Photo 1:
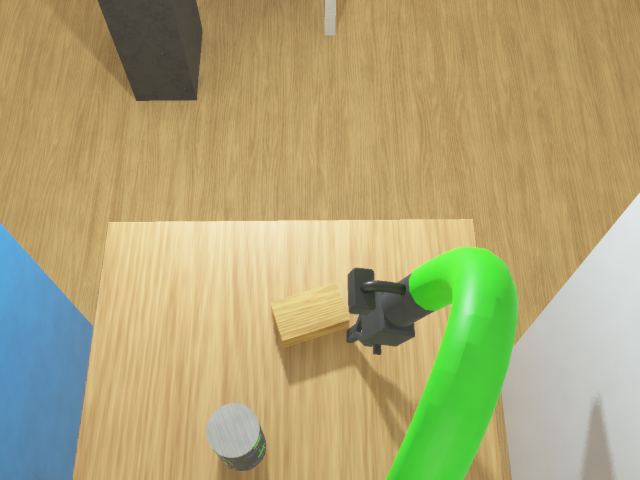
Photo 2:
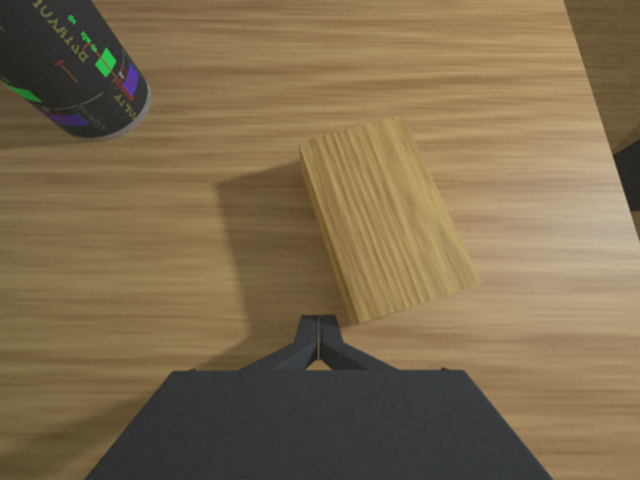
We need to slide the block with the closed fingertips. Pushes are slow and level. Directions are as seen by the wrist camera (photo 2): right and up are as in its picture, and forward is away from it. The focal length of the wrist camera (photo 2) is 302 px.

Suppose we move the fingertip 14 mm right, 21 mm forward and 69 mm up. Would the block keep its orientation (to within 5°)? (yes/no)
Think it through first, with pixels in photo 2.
The push goes from (318, 323) to (341, 198).
In photo 2, it goes mostly up.
The center of mass is at (377, 219).
The push's line passes left of the center of mass.
Pushing up, left of the center of mass, turns it clockwise.
Answer: no
